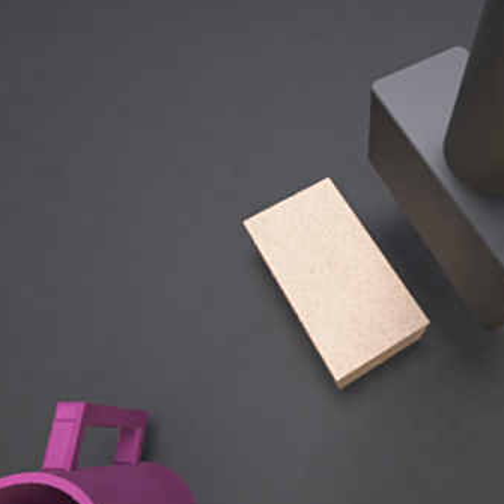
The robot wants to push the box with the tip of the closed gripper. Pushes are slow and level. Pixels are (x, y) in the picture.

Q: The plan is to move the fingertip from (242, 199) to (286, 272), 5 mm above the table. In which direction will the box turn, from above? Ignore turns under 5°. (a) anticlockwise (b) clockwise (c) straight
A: a
